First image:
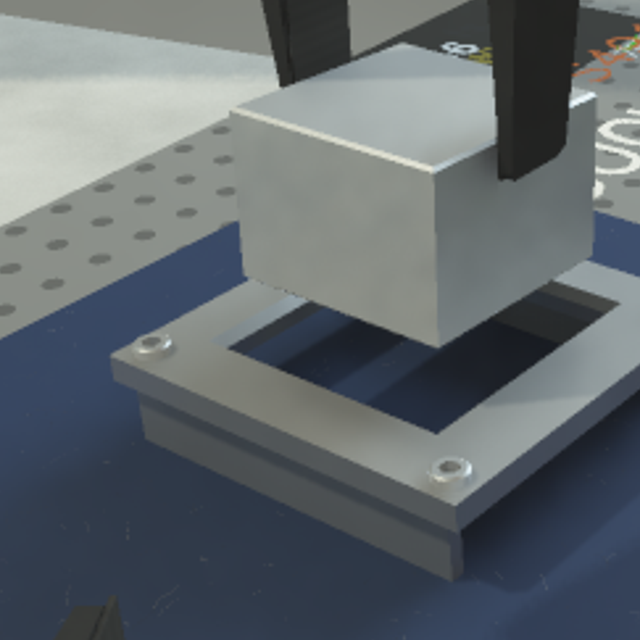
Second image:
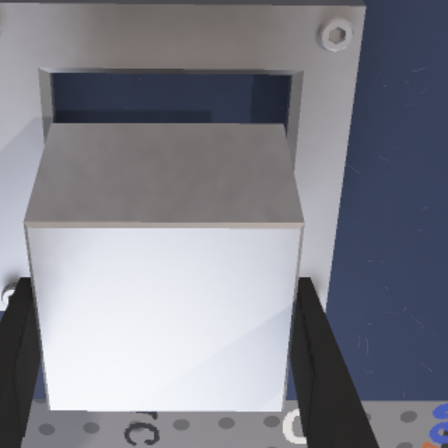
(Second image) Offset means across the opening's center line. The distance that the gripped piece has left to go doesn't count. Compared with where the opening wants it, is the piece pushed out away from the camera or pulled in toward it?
Pushed out
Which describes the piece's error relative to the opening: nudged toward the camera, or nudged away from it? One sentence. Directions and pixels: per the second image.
It's nudged away from the camera.
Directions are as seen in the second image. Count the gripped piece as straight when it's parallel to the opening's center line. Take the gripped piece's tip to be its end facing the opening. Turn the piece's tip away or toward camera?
away
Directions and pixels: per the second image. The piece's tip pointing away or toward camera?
toward
